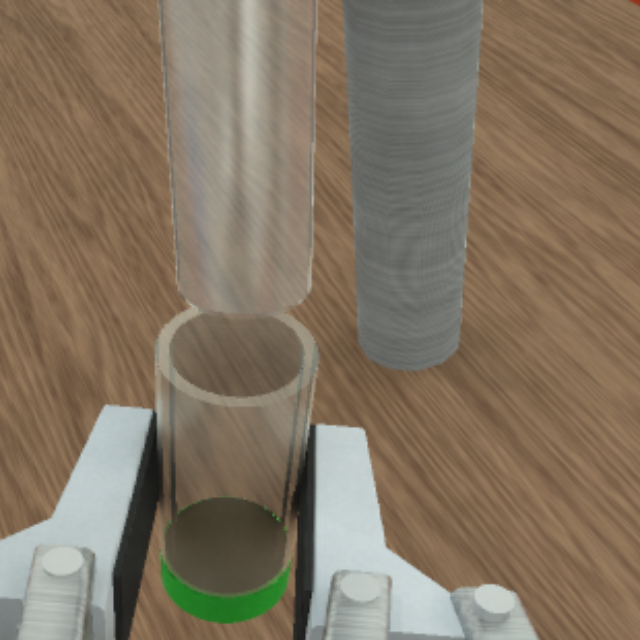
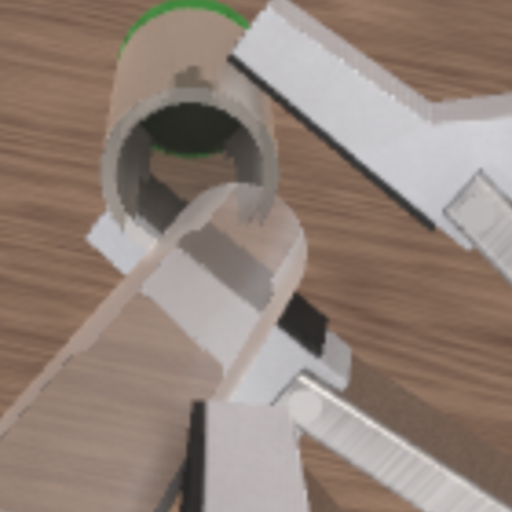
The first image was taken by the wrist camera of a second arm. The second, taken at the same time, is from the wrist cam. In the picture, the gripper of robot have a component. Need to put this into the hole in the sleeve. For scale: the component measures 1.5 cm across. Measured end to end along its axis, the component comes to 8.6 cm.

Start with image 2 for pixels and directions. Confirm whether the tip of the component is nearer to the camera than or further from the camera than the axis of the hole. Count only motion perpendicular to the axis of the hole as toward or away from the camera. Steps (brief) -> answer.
Image 2: tip at (241, 247), hole at (189, 175)
Image 1: tip at (244, 293), hole at (237, 350)
Let g be the gap along the axis, d the offset away from image 2's camera, and s the offset to the right in image 2
s ≈ 5.8 mm
In image 2 it looks 7.7 mm out along the axis: 0.31 g + 0.95 d - 0.04 s = 7.7
In image 1 it looks 6.5 mm out along the axis: 0.77 g - 0.39 d - 0.51 s = 6.5
Solving: g = 14.2 mm, d = 3.7 mm
=> Further
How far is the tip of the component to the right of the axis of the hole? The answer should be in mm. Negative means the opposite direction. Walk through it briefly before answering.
Tip at (241, 247), hole at (189, 175)
Gap along the axis ≈ 14.1 mm
Pushed straight in, it lands at (239, 205)
Its miss has a component of 48.8 px to the right
Scale that way ≈ 8.45 px/mm
Offset = 48.8 / 8.45 = 5.8 mm
=> 5.8
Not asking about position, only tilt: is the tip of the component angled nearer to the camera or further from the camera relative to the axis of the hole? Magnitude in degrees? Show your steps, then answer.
Tip at (241, 247)
50 mm back along its center line: (124, 411)
If it were straight, that would be at (254, 452)
The difference has a component of 36.9 px nearer to the camera
At about 10.46 px/mm, that's 36.9 / 10.46 = 3.5 mm
Its back end leans asin(3.5 / 50) = 4° that way, so its tip points further from the camera
=> Further, 4°
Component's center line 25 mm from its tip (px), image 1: (238, 53)
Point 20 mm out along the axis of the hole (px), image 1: (244, 213)
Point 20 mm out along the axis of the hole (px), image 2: (188, 234)
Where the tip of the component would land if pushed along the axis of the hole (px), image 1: (239, 386)
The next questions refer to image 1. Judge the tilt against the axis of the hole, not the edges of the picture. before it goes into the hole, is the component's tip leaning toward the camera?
yes
